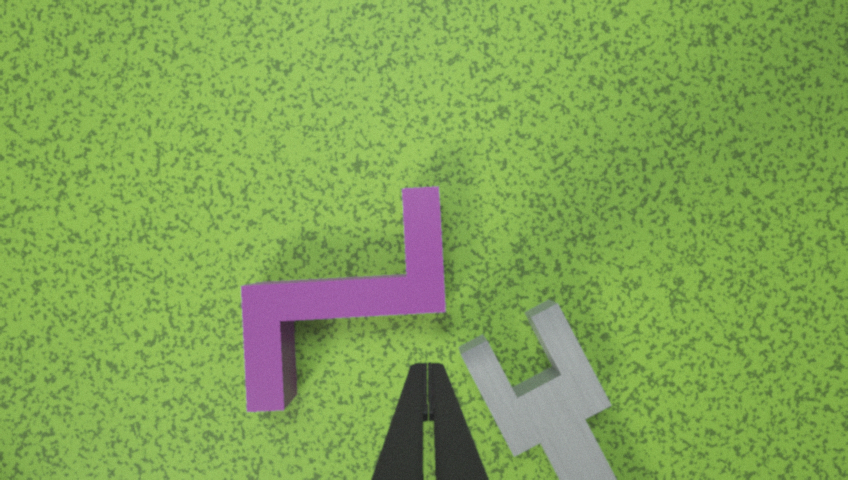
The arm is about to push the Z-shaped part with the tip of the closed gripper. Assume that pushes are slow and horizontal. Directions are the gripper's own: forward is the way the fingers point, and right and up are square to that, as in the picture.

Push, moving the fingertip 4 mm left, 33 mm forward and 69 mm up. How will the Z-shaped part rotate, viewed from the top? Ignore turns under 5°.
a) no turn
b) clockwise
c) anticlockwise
c
